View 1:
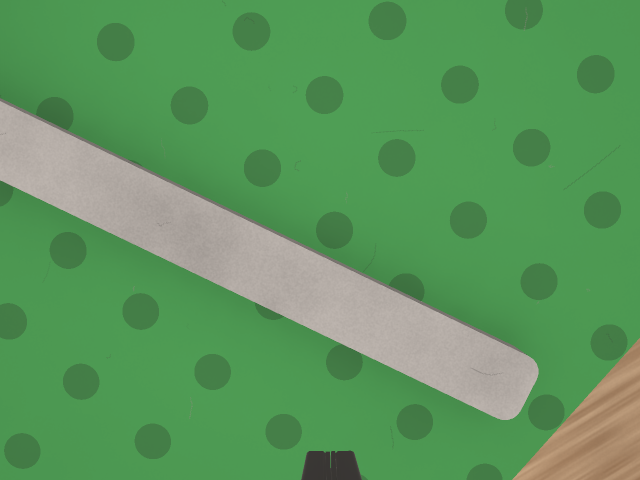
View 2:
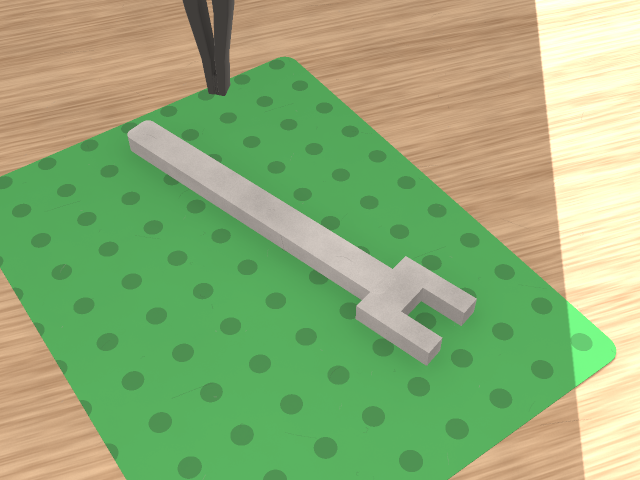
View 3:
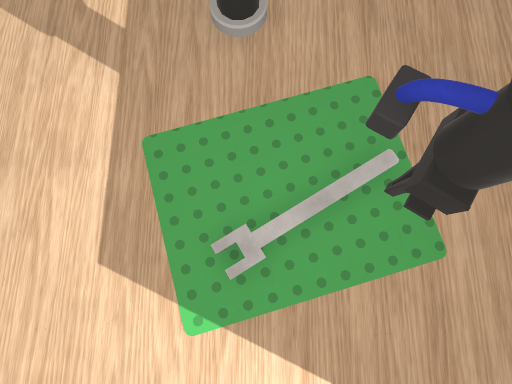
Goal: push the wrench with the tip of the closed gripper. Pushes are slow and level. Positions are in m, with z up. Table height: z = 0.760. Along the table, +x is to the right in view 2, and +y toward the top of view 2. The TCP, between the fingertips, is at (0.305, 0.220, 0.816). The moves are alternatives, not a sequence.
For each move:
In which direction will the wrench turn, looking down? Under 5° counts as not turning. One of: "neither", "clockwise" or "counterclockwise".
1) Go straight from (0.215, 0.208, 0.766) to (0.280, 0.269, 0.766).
clockwise
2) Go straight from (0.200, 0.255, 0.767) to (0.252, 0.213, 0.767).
neither
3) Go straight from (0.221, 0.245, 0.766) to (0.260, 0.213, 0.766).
neither
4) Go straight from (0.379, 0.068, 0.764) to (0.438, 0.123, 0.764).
counterclockwise
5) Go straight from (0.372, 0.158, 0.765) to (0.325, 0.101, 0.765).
counterclockwise
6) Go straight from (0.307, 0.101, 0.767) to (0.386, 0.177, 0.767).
clockwise
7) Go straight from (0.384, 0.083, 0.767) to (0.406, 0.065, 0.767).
neither
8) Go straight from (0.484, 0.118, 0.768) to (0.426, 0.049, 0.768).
clockwise
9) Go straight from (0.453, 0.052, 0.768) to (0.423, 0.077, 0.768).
neither
